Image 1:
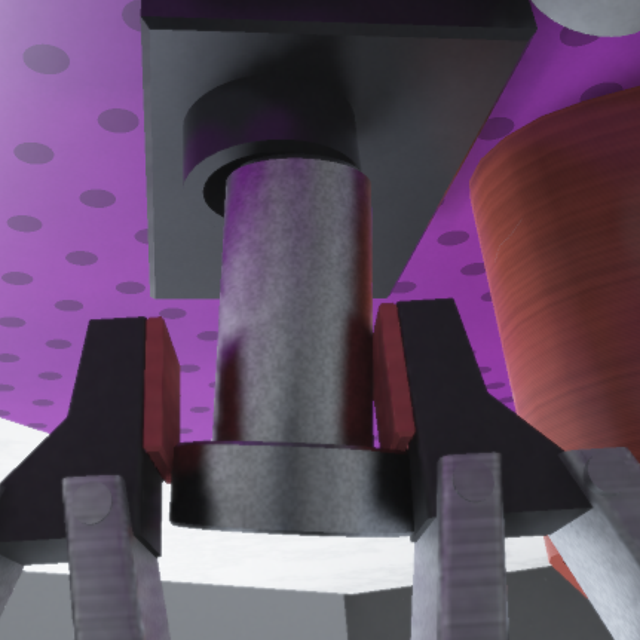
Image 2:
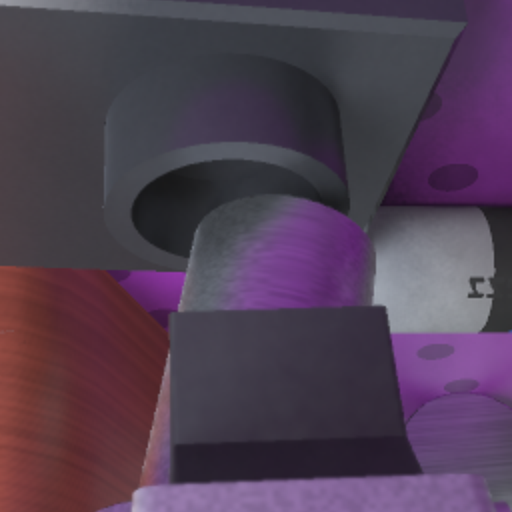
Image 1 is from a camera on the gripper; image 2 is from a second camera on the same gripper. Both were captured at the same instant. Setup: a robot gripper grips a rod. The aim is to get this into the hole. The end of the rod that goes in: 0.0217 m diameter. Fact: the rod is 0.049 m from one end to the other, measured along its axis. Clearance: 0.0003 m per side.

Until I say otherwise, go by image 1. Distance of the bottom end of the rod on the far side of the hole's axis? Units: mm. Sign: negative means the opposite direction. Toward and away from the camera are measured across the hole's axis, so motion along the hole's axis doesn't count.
-6.8

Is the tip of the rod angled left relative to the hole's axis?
no

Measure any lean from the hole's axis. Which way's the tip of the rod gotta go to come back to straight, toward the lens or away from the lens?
Away

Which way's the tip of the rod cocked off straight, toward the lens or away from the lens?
Toward

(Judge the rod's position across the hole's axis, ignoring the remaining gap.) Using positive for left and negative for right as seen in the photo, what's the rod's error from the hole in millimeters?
-4.1 mm

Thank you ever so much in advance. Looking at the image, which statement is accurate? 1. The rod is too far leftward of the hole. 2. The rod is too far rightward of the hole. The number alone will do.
2
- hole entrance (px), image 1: (273, 191)
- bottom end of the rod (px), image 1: (298, 178)
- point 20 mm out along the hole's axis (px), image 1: (281, 307)
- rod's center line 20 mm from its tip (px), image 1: (295, 309)
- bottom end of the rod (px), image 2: (286, 245)
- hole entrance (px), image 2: (227, 214)
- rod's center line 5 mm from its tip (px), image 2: (280, 280)
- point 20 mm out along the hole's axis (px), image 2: (234, 371)
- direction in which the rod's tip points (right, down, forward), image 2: [0.15, -0.78, 0.60]
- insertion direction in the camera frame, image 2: [-0.05, -0.85, 0.53]
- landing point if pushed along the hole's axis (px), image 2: (284, 229)
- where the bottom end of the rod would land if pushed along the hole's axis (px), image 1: (297, 166)

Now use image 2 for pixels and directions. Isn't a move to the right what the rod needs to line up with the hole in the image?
No

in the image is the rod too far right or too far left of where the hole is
too far right
